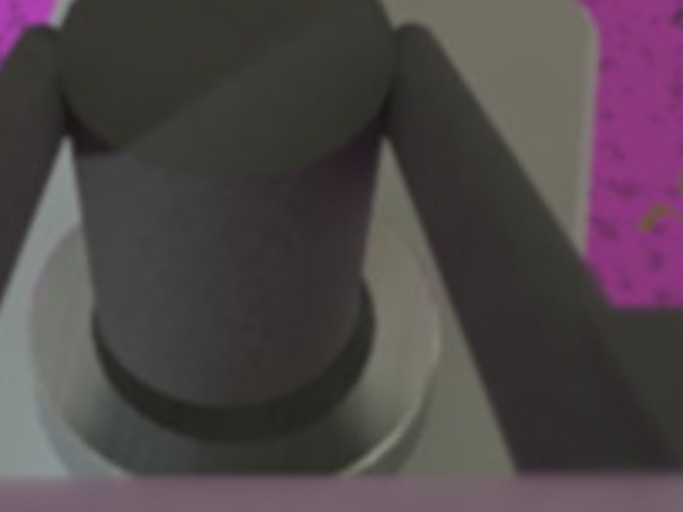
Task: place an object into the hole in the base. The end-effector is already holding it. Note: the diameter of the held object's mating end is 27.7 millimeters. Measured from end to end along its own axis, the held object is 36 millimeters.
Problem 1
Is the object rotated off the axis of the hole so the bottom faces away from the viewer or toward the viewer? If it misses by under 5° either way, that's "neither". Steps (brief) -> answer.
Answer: If it were straight, the object would be seen about 35° from end-on
It's seen about 35° from end-on
Its top leans 35 - 35 = 0°
=> neither
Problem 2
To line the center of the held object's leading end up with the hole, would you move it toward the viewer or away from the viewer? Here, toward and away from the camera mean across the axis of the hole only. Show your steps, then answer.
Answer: Bottom at (226, 291), hole at (233, 317)
Gap along the axis ≈ 1.9 mm
Pushed straight in, it lands at (226, 303)
Its miss has a component of 14.5 px away from the viewer
Scale that way ≈ 8.38 px/mm
Offset = 14.5 / 8.38 = 1.7 mm
=> Toward
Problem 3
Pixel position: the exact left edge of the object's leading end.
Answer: (94, 291)
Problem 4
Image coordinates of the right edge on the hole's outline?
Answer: (376, 318)
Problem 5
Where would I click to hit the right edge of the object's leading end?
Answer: (357, 292)
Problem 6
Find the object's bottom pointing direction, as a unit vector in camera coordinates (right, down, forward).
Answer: [0.00, 0.71, 0.70]
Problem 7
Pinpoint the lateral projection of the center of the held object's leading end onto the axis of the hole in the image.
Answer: (233, 306)
